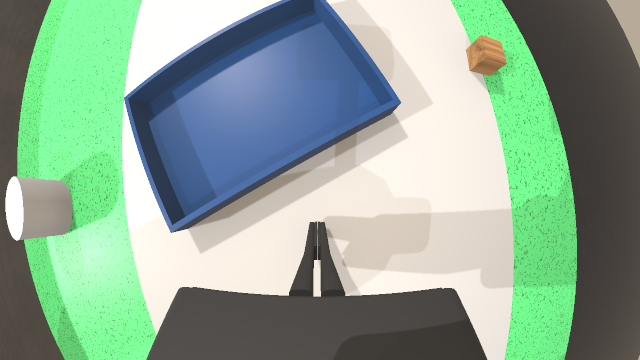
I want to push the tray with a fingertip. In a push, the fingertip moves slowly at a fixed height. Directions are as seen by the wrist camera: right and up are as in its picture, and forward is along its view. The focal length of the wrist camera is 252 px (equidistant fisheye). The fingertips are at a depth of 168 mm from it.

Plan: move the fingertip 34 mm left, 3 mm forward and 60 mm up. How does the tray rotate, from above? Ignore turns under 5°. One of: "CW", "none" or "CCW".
none

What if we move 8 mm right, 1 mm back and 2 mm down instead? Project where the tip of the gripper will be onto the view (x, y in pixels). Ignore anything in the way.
[329, 230]
